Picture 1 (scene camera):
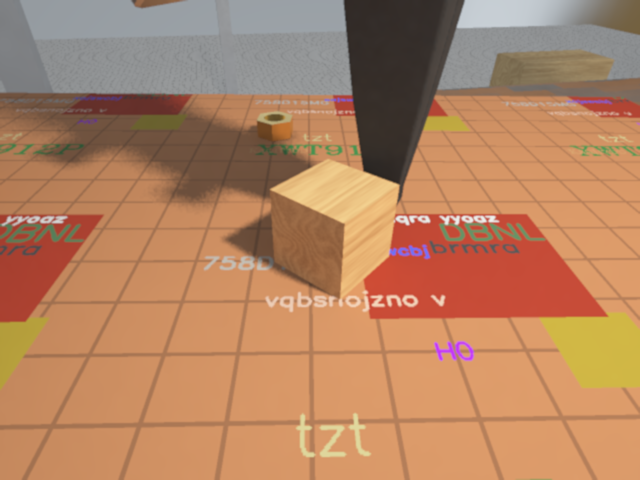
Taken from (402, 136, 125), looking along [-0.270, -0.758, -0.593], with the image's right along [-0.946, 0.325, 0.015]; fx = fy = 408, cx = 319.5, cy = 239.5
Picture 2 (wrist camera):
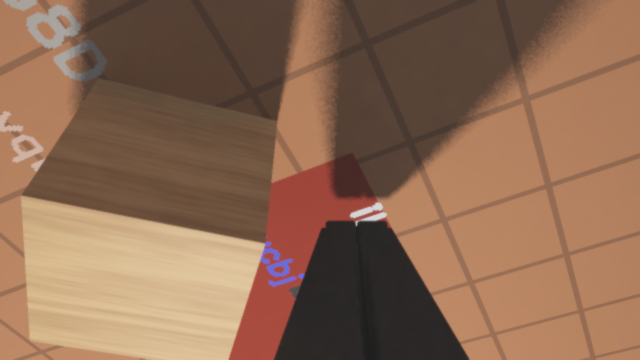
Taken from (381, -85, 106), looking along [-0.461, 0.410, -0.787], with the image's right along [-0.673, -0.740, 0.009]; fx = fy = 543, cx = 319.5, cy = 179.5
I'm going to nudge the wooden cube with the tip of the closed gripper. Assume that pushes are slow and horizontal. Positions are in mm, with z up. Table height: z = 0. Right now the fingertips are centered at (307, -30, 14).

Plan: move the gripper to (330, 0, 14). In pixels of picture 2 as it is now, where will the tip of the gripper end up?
(198, 256)

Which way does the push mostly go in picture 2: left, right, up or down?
left

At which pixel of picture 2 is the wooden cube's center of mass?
(161, 224)

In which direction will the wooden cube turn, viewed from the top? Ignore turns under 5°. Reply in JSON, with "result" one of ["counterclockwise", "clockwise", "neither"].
{"result": "clockwise"}
